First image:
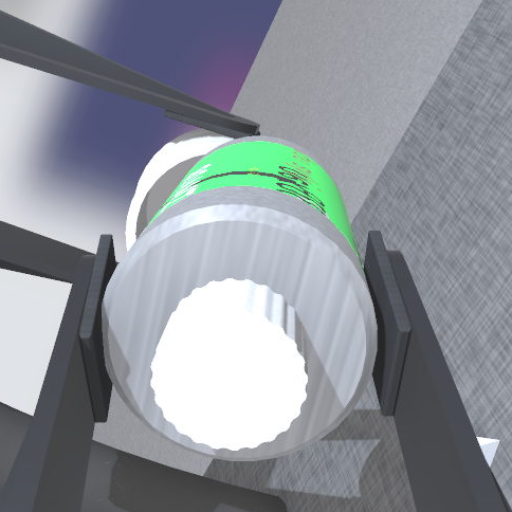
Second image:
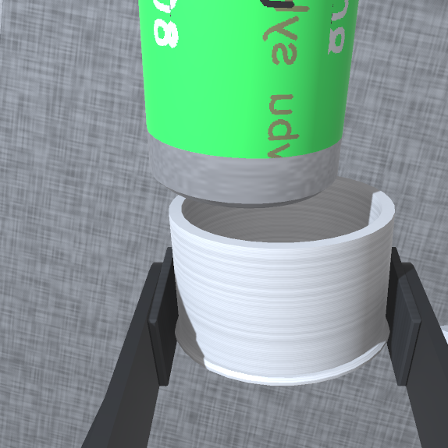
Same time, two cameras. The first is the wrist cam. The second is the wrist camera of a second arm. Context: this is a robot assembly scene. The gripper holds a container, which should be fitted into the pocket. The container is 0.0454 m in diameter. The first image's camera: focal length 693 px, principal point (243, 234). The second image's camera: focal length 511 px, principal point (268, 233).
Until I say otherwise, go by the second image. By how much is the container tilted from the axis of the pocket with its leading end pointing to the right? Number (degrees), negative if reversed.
-3

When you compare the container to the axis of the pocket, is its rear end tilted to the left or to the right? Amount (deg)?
3° right

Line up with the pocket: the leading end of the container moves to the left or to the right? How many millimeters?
8.7 mm right

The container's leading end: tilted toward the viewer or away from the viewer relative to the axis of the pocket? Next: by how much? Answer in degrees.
5° away

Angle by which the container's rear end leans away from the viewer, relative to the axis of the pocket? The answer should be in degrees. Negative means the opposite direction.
-5

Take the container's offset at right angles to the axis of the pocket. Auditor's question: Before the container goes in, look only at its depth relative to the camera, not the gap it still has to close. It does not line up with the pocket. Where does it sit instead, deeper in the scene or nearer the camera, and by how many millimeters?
Deeper in the scene, 8.8 mm

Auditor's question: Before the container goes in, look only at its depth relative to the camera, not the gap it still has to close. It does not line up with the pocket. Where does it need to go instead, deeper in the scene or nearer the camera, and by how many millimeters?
Nearer the camera, 8.8 mm
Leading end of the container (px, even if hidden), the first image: (259, 219)
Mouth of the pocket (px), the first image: (219, 236)
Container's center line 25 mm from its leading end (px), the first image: (254, 246)
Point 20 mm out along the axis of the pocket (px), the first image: (219, 256)
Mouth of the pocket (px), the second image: (281, 202)
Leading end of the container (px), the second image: (244, 172)
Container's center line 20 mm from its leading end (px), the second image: (246, 90)
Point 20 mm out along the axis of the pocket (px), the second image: (280, 116)
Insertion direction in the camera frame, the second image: [0.01, 0.92, 0.39]
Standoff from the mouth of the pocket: 4.9 mm
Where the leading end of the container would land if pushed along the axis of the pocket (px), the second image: (245, 191)
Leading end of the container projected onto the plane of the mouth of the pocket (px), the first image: (258, 215)

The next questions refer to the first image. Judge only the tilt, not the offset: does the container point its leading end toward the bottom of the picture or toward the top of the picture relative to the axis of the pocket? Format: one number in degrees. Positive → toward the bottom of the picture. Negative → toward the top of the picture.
-2
